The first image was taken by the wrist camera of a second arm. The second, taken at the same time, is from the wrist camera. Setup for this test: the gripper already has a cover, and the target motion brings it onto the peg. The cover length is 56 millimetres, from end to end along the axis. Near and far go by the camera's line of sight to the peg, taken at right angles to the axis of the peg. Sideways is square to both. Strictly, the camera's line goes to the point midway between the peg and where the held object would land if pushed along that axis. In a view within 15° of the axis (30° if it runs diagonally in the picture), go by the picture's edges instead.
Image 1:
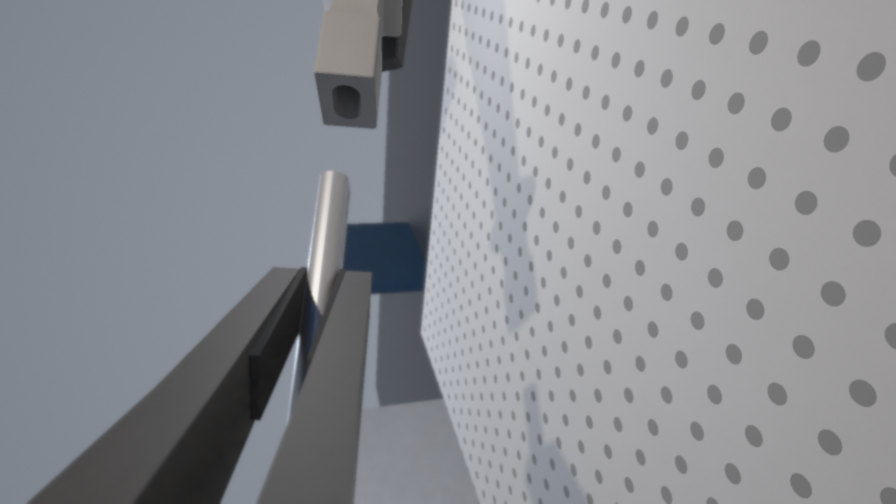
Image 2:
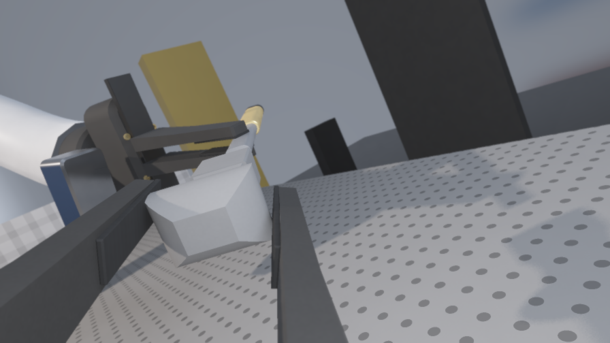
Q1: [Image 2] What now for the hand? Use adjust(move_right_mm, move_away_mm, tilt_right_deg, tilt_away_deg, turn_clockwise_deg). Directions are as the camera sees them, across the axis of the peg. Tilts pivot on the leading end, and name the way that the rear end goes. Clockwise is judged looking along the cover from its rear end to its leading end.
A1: adjust(0.2, -0.8, 0, -1, -1)
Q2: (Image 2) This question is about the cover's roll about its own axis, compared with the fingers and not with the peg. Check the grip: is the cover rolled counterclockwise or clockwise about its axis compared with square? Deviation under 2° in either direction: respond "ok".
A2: Counterclockwise
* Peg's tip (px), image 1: (335, 185)
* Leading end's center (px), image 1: (347, 102)
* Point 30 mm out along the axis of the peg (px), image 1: (346, 92)
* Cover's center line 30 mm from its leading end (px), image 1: (357, 21)
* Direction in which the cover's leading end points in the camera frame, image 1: [-0.02, 0.91, -0.41]
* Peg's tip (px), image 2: (238, 153)
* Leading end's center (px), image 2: (231, 170)
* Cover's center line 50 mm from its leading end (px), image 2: (210, 222)
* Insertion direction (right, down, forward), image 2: [-0.08, -0.30, 0.95]
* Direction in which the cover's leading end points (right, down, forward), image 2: [-0.07, -0.31, 0.95]
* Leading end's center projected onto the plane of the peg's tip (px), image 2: (237, 155)
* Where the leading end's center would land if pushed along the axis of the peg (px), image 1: (337, 184)
